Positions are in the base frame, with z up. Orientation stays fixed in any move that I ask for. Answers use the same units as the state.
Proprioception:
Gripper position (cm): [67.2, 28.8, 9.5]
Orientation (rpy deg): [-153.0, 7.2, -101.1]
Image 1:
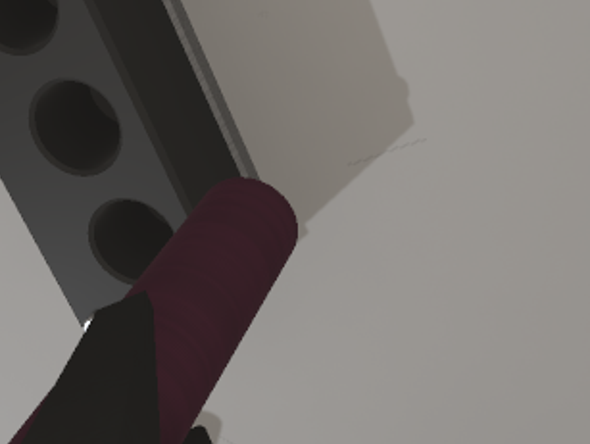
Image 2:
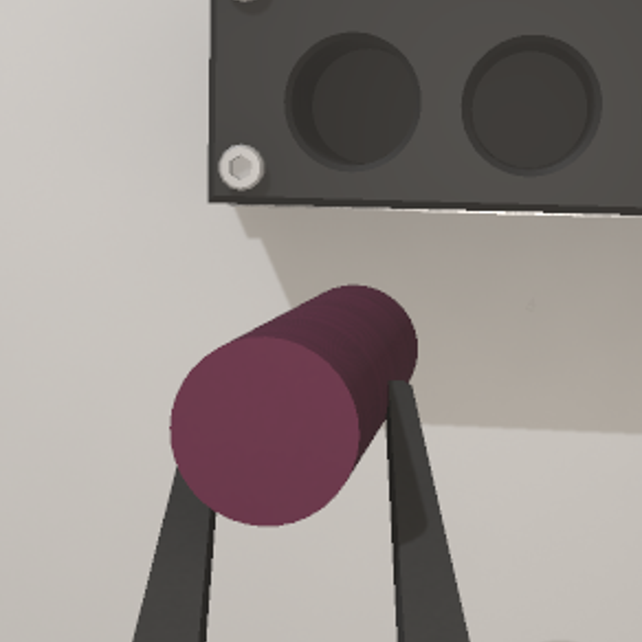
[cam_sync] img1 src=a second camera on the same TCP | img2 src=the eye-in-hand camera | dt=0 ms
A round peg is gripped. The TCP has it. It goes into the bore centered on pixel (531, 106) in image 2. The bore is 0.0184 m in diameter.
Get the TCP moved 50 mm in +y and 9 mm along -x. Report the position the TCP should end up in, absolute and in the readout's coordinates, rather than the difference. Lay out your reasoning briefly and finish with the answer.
Now at [67.2, 28.8, 9.5]
Move by [-0.9, 5.0, 0.0]
x: 67.2 - 0.9 = 66.3
y: 28.8 + 5.0 = 33.8
z: 9.5 + 0.0 = 9.5
Answer: [66.3, 33.8, 9.5]
